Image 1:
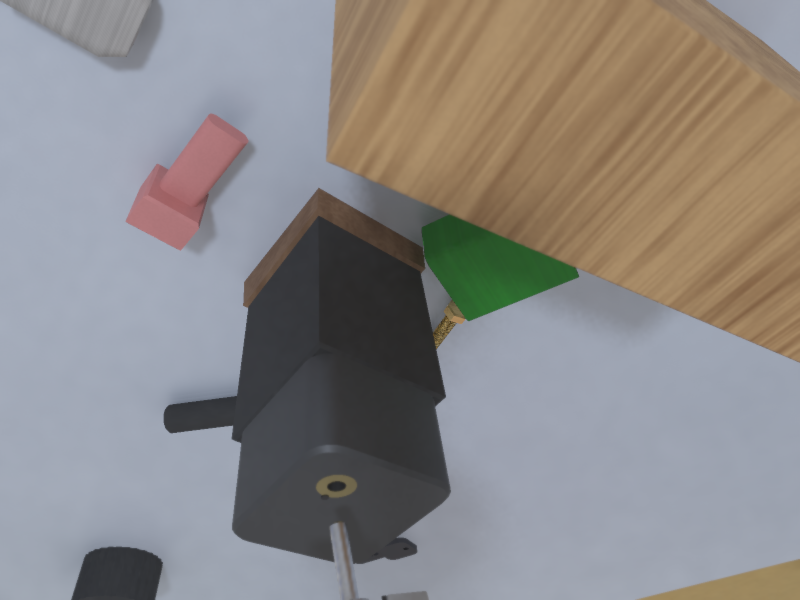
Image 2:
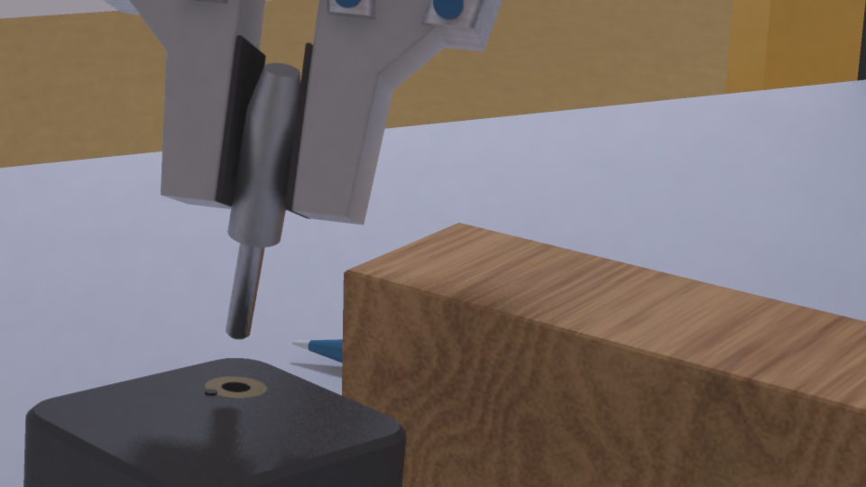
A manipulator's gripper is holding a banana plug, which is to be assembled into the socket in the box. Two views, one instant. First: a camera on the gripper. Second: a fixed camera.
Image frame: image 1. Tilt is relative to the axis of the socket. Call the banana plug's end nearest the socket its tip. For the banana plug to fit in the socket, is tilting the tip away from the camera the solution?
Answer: Yes
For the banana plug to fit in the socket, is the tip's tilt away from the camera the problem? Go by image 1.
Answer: No
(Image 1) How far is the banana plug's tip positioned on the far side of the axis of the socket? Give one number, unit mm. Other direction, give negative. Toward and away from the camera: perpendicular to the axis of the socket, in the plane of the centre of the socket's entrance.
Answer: +1
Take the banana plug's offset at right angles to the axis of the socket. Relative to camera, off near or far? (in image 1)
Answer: Far
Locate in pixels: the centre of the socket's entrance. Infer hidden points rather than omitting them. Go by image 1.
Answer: [336, 486]
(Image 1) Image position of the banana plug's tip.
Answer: [337, 523]
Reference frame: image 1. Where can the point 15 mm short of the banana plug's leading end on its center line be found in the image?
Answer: [348, 590]
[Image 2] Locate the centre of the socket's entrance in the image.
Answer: [236, 387]
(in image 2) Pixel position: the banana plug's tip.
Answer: [237, 335]
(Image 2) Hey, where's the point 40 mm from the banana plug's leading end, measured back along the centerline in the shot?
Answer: [276, 105]
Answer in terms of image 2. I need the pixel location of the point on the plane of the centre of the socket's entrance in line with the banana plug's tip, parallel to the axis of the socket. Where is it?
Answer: [233, 389]
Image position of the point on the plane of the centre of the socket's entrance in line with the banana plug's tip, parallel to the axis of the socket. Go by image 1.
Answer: [336, 488]
